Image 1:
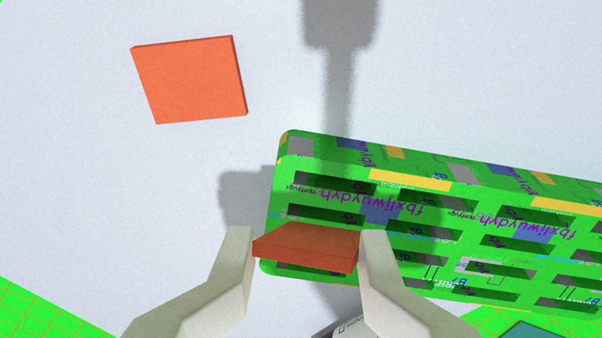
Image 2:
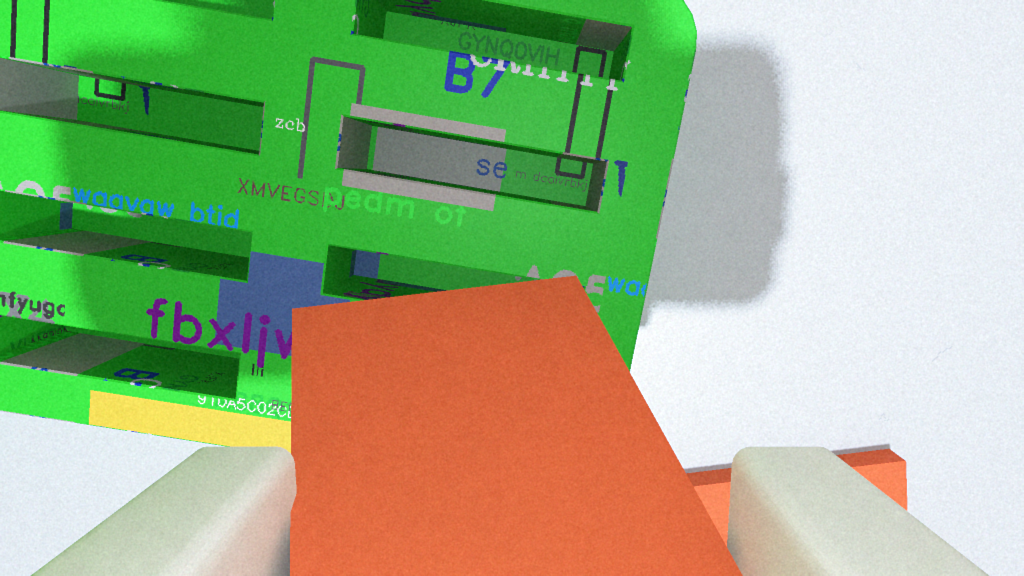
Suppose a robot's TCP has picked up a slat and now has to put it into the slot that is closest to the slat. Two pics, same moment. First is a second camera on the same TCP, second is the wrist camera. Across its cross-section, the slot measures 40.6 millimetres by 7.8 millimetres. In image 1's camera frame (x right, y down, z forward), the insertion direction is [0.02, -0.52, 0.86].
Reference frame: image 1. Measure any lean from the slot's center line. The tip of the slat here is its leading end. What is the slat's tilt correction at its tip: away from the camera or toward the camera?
The tip needs 30.4° toward the camera.

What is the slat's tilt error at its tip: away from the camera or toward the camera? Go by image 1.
The tip is off by 30.4° away from the camera.

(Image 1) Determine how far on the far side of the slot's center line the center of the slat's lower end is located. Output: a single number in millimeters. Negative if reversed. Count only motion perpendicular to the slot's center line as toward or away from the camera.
0

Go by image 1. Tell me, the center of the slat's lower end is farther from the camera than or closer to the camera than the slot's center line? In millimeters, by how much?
0 mm

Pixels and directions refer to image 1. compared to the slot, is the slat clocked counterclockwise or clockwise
counterclockwise

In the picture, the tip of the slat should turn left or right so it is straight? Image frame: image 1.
left
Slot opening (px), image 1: [326, 215]
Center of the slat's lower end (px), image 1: [327, 231]
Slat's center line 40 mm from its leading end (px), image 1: [305, 252]
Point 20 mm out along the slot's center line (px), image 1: [328, 241]
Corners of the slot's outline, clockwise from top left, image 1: [289, 203], [366, 215], [362, 226], [286, 214]
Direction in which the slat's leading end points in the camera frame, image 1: [0.27, -0.02, 0.96]
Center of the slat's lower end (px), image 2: [442, 306]
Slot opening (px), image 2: [452, 290]
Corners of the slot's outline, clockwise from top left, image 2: [327, 245], [583, 287], [574, 334], [322, 293]
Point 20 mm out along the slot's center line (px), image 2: [436, 319]
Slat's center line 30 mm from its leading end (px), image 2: [492, 492]
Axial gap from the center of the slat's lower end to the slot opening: 13 mm
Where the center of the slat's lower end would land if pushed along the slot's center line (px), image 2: [452, 289]
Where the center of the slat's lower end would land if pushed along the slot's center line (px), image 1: [326, 215]

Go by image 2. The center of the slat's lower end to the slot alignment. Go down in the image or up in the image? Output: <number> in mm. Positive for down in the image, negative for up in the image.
0
